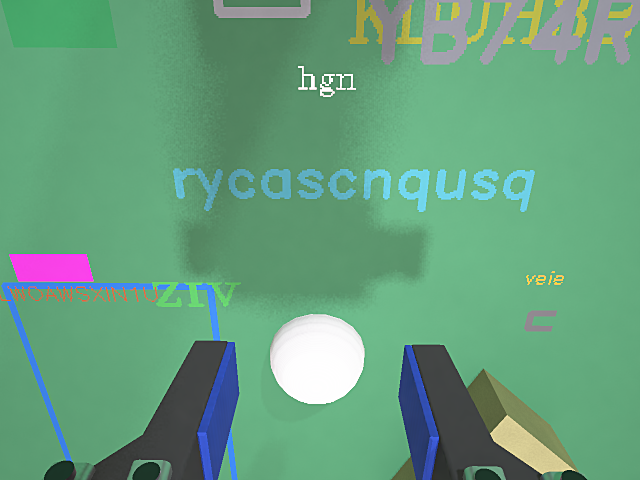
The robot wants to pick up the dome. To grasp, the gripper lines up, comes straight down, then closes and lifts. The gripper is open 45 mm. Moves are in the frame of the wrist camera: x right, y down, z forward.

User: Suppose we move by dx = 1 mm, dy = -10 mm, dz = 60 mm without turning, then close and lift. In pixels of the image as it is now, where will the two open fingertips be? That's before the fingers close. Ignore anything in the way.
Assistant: (268, 299) and (374, 301)

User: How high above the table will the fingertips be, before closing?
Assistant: 11 mm

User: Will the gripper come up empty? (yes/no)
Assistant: yes

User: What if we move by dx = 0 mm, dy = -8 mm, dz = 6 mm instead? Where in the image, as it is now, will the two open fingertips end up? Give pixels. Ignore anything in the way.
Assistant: (241, 334) and (397, 336)

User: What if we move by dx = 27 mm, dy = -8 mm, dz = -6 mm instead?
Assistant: (335, 345) and (508, 348)
